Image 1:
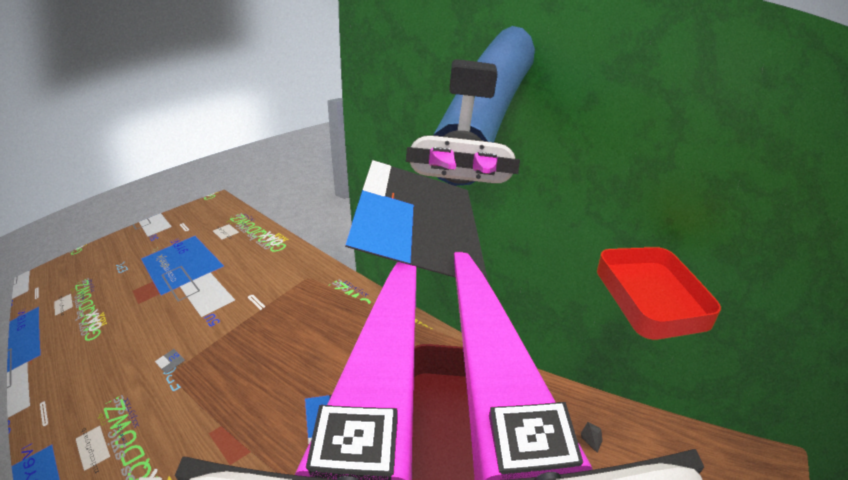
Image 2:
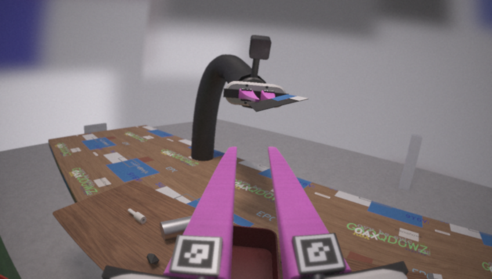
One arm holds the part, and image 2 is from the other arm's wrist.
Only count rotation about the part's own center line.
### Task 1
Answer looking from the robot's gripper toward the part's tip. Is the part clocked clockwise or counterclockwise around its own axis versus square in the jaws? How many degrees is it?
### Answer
Clockwise, 19°

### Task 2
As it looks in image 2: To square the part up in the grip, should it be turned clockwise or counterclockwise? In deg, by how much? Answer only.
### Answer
Clockwise, 19°
